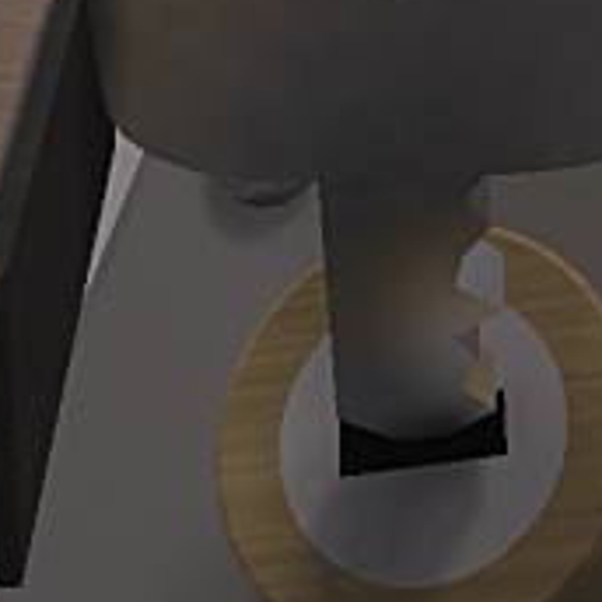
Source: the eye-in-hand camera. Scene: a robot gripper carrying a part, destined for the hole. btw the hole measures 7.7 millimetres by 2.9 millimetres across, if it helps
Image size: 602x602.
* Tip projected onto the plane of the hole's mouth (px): (423, 414)
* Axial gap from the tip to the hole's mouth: 0.5 mm

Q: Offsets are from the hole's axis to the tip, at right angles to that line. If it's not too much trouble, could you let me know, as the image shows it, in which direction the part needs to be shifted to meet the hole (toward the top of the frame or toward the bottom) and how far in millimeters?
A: Toward the bottom of the frame, 0.9 mm

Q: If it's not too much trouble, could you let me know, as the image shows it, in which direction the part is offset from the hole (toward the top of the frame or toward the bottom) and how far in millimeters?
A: Toward the top of the frame, 0.9 mm
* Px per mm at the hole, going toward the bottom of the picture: 22.8

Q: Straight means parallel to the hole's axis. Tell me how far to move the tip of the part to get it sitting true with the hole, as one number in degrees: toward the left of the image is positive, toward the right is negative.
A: -14°
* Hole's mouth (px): (422, 433)

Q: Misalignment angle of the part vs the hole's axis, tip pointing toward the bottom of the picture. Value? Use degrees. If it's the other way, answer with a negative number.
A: 6

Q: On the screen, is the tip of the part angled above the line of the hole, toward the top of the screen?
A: No
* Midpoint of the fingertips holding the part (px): (411, 15)
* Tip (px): (419, 410)
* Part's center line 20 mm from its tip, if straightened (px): (285, 272)
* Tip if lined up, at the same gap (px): (419, 430)
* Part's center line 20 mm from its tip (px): (415, 221)
